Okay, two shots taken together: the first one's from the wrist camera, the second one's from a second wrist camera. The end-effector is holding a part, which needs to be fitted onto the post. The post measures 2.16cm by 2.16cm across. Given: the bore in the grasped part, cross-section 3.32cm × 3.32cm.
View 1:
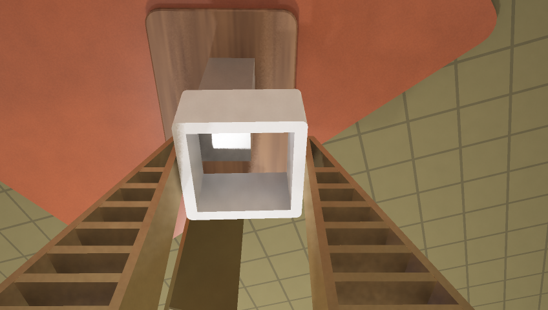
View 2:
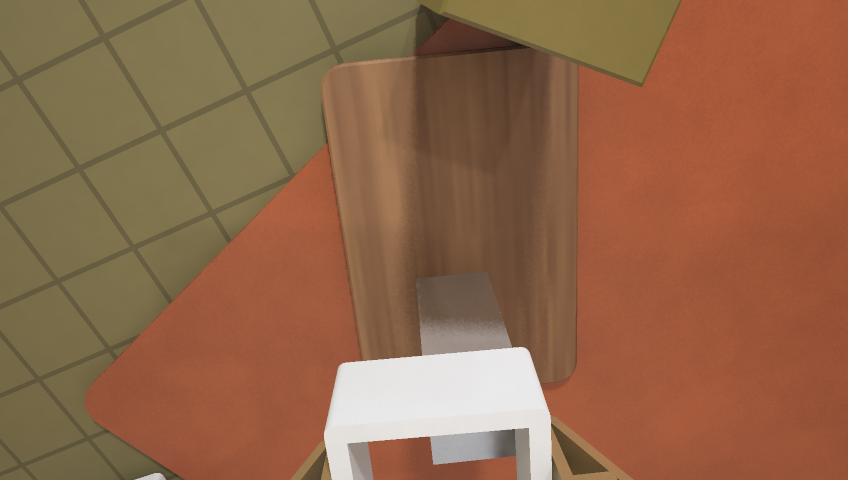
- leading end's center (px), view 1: (243,138)
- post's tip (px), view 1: (222,137)
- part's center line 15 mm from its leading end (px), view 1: (242,163)
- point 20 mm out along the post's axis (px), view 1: (216,169)
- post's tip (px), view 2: (476,422)
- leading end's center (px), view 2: (440,433)
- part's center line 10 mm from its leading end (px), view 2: (442,464)
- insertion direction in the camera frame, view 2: [-0.05, -0.39, 0.92]
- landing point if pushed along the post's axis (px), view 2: (440,428)
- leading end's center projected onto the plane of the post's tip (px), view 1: (243,136)
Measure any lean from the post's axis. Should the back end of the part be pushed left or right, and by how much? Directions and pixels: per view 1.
Left, 2.1°
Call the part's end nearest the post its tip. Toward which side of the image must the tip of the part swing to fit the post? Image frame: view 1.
Right
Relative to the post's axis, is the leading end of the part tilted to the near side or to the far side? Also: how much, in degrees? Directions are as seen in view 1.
1.7 degrees to the near side
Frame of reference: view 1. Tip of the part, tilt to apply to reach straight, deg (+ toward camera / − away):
-1.7°
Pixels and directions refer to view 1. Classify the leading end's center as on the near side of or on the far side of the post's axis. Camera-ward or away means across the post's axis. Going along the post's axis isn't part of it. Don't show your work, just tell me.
near side
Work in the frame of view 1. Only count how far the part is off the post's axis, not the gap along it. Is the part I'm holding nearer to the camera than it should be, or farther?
It's nearer than it should be.
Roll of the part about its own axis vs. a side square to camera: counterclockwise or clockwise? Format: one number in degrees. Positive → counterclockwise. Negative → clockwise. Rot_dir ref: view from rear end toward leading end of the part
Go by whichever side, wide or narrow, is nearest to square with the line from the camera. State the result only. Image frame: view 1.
3.7
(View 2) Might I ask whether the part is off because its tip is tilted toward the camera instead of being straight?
No
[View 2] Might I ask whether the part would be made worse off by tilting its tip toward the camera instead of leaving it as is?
No
